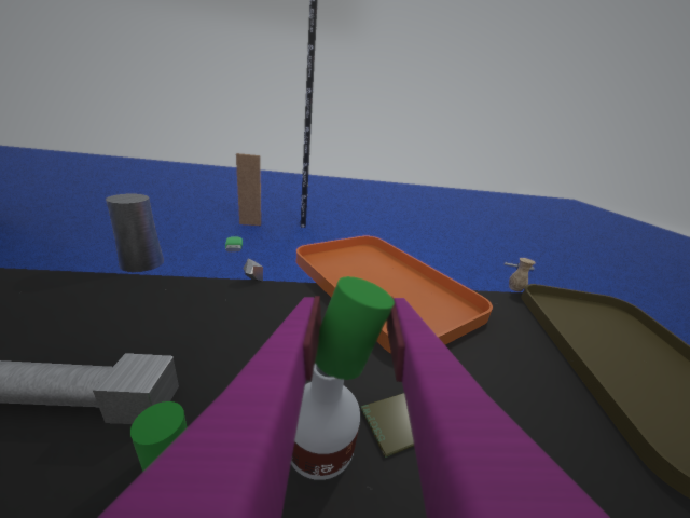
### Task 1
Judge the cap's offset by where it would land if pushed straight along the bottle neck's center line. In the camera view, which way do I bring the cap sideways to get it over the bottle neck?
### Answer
To the left

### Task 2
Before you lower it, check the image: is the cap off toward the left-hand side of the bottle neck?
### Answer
No

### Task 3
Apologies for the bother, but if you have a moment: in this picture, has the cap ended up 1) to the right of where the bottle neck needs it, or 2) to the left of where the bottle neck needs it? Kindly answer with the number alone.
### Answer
1

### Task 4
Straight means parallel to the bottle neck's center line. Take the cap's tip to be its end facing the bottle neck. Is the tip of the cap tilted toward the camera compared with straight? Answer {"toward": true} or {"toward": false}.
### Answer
{"toward": true}

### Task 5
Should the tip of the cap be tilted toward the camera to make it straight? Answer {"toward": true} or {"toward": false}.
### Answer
{"toward": false}

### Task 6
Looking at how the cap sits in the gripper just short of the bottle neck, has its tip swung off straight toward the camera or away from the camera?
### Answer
Its tip has swung 7° toward the camera.

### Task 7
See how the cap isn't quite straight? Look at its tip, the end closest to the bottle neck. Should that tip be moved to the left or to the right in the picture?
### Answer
Right

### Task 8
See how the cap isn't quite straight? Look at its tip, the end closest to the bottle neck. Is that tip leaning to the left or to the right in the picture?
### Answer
Left

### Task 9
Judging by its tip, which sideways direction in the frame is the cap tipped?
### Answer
Left

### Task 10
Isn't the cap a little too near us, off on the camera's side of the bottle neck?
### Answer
Yes
